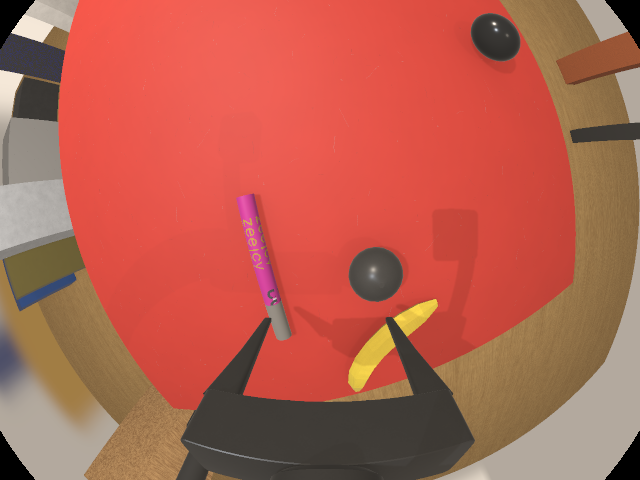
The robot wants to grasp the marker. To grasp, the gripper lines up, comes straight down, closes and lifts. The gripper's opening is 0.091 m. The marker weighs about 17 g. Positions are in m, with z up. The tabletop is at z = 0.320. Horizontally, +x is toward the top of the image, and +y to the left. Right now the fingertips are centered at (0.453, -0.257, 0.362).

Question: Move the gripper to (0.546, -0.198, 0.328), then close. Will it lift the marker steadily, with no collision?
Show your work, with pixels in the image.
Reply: Open fingertips: (212, 201) and (313, 196)
Their height above the table: 0.008 m
Way in: clear.
The fingers overlap it by 0.008 m from their tips.
Width at the pads: 0.015 m
Once gripped, the pads press on it head-on.
Weight: about 17 g
Center of mass: (264, 272), 0.068 m horizontally from the middle of where it's gripped
The pads can hold that.
Answer: Yes
